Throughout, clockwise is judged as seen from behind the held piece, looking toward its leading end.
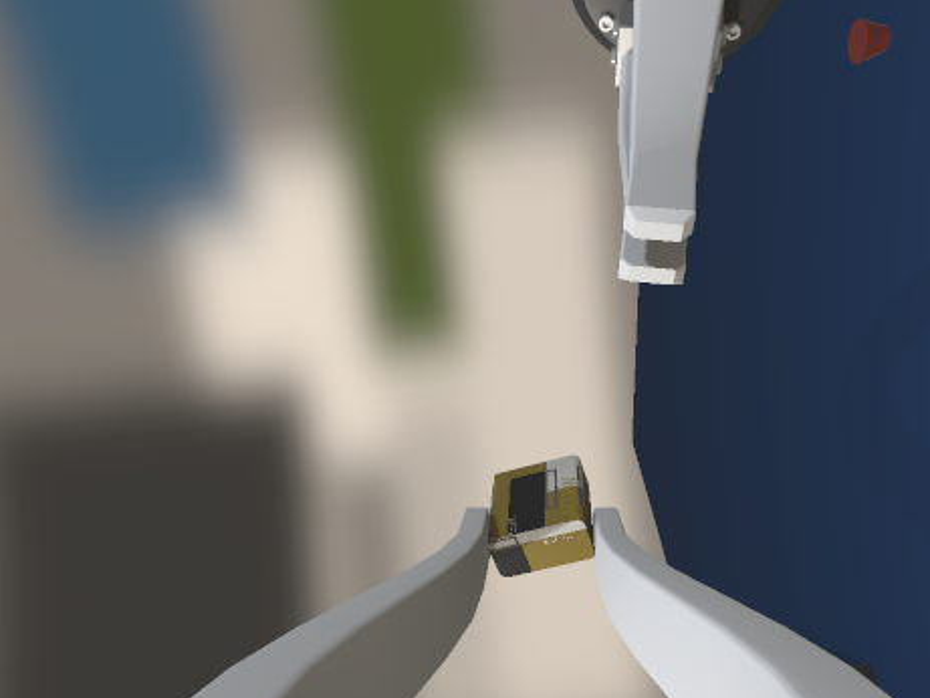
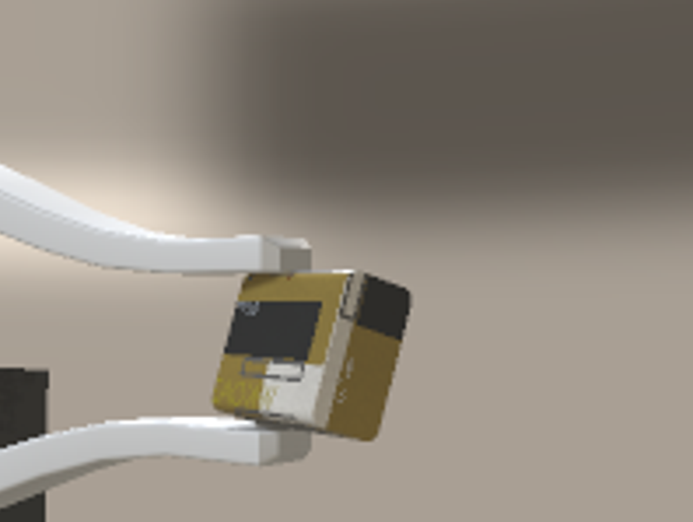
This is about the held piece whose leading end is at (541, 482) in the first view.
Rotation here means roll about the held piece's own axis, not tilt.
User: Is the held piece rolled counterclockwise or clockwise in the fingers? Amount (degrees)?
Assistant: 17.0 degrees counterclockwise
